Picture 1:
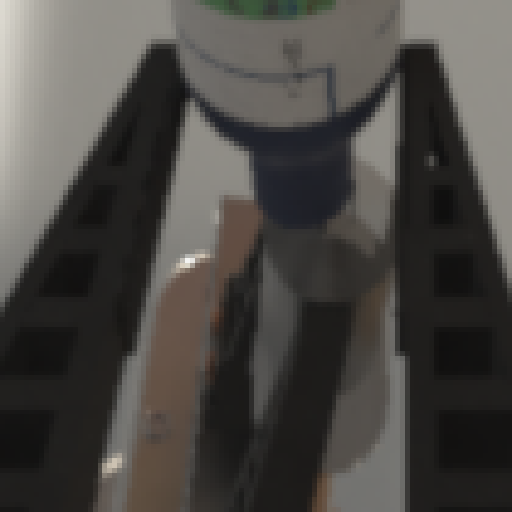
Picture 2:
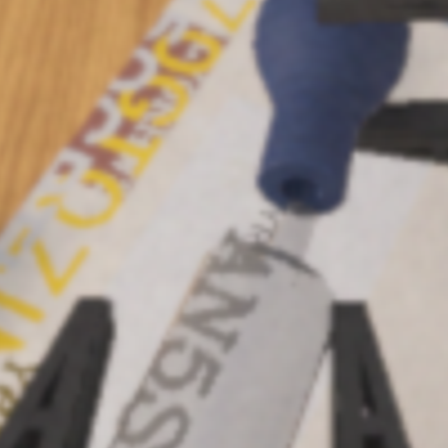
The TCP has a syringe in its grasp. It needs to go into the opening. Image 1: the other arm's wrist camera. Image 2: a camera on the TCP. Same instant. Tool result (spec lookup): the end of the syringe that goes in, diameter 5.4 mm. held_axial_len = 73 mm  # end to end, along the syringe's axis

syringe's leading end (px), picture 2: (302,213)
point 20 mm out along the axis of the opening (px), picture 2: (272,329)
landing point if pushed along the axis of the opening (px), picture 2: (302,210)
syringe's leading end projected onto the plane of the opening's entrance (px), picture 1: (337,182)

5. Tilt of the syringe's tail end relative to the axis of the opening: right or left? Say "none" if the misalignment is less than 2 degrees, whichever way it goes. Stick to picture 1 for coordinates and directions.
left

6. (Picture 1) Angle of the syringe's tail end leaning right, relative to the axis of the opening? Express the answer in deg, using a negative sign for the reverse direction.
-3
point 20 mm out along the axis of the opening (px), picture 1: (310,267)
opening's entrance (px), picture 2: (300,191)
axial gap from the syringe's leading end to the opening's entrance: 0.5 mm
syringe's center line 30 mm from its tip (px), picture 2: (216,414)

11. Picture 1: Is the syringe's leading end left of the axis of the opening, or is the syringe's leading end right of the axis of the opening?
right

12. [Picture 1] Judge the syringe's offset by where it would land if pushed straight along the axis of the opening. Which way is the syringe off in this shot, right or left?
It's off to the right.
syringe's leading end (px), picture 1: (338,185)
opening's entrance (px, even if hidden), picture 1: (303,182)

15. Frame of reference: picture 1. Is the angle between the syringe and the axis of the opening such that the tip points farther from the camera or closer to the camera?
closer

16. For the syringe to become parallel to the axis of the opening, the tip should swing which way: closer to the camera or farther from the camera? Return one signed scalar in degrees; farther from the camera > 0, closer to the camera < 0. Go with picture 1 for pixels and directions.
10

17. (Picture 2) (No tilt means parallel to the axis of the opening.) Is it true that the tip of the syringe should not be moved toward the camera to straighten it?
No

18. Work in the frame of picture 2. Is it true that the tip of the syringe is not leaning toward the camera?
Yes
